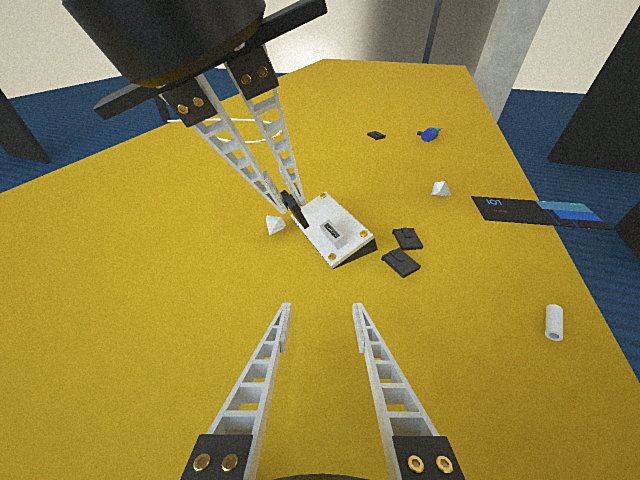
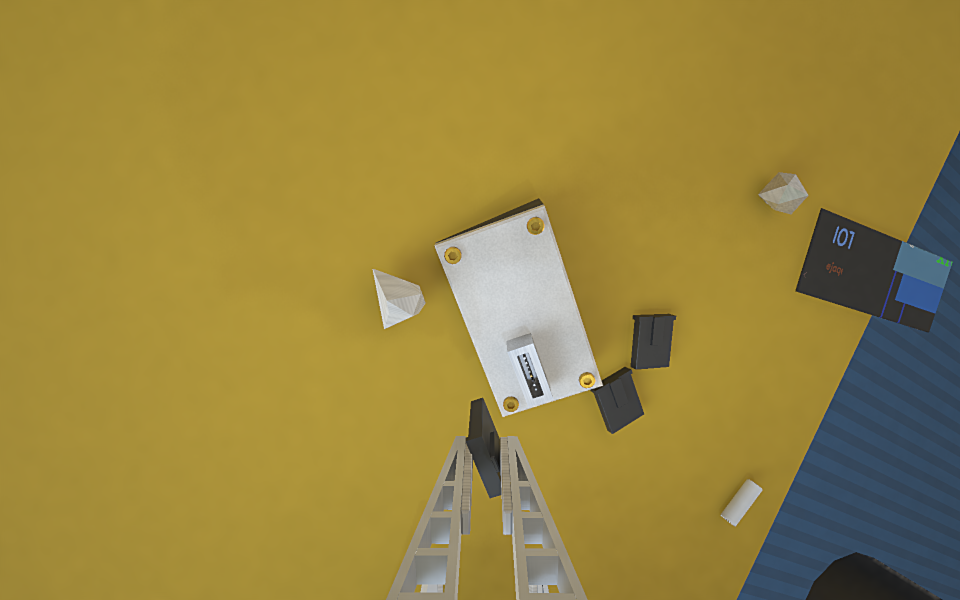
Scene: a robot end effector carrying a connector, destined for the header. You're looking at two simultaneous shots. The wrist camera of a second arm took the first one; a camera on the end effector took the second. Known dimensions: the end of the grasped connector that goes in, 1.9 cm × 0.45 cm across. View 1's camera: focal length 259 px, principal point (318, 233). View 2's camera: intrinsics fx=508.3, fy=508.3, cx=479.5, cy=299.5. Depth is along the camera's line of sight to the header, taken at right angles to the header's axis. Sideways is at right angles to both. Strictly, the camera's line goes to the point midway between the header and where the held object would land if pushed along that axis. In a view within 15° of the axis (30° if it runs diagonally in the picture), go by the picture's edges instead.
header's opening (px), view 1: (331, 230)
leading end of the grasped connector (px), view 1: (301, 221)
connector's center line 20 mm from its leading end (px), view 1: (290, 203)
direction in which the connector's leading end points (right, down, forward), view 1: [0.33, 0.59, 0.74]
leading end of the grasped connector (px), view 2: (486, 422)
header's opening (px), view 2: (530, 375)
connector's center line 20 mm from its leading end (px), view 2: (485, 458)
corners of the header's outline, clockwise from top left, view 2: (516, 356), (528, 352), (544, 395), (532, 398)
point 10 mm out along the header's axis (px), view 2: (532, 388)
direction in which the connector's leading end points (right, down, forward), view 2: [0.02, -0.30, 0.95]
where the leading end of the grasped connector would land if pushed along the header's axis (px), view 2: (486, 385)
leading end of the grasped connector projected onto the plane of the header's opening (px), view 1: (313, 241)
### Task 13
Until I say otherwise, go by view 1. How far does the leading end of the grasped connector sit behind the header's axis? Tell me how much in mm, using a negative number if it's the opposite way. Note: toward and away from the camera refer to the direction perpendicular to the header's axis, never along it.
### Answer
-1.2
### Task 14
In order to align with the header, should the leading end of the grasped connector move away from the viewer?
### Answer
yes
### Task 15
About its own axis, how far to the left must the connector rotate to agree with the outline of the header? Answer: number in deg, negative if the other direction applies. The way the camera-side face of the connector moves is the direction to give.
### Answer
0
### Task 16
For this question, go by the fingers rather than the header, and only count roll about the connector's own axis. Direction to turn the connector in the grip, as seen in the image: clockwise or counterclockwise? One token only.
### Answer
clockwise
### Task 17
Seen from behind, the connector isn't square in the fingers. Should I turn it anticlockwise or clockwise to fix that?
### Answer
clockwise
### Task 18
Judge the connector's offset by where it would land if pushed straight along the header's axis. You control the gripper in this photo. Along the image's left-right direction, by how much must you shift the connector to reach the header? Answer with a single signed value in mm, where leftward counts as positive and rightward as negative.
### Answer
-17.3 mm
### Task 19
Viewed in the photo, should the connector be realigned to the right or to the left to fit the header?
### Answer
Right
